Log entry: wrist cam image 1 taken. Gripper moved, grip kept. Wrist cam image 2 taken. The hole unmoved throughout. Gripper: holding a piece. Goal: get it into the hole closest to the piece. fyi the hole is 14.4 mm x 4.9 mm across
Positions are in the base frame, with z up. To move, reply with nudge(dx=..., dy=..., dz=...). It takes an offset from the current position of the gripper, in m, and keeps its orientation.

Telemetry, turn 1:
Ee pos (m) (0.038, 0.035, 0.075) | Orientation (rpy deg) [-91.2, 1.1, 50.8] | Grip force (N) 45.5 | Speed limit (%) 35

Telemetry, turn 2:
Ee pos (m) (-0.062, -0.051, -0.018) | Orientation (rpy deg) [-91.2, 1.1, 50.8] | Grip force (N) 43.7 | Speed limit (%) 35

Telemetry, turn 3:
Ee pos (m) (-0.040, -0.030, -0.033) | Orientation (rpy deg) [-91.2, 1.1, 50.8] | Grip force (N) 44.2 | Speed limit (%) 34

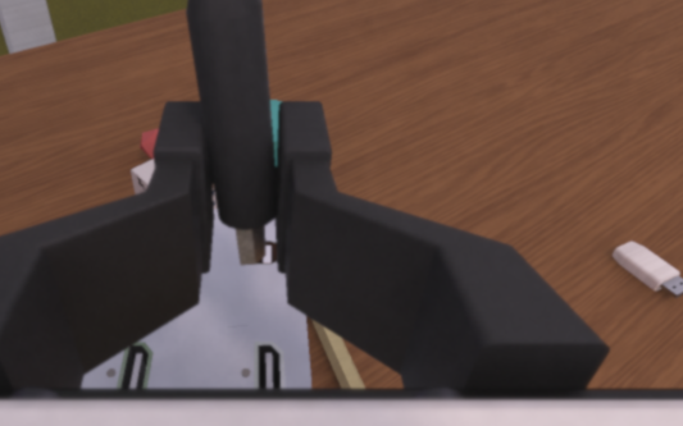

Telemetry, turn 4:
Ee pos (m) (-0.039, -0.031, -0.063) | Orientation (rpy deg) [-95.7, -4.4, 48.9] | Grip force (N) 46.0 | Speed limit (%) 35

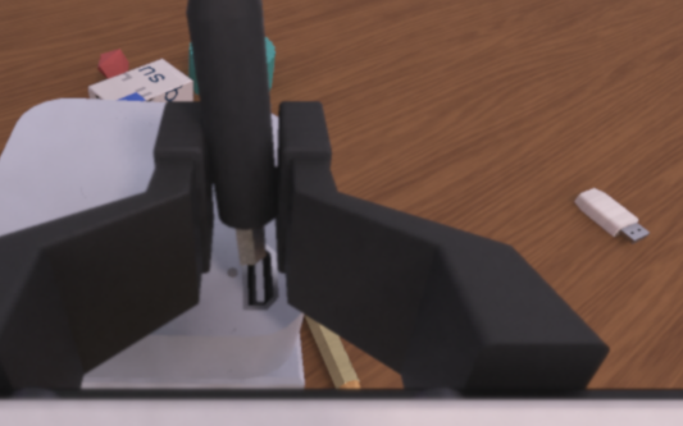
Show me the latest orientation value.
[-95.7, -4.4, 48.9]
